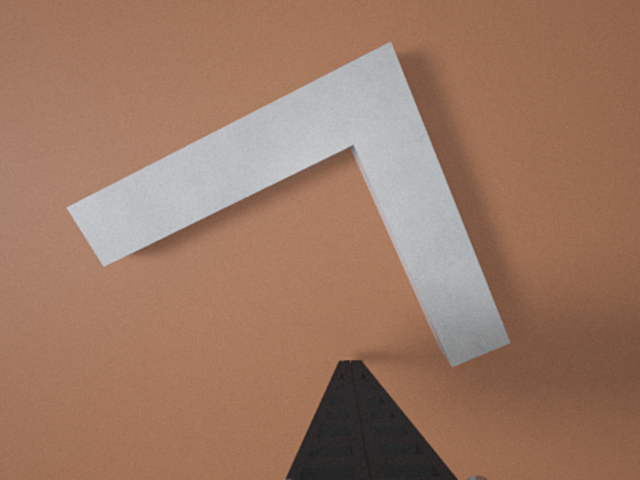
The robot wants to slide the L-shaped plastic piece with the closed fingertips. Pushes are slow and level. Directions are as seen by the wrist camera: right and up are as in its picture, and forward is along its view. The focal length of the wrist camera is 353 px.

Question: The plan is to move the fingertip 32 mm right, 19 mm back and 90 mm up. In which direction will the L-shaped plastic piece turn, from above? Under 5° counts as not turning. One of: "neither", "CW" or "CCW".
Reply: CCW

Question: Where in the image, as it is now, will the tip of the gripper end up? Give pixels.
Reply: [454, 110]

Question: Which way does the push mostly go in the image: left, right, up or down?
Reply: up

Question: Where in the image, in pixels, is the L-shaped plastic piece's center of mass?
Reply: [325, 198]

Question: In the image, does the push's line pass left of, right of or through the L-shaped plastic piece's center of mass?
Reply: Right of it
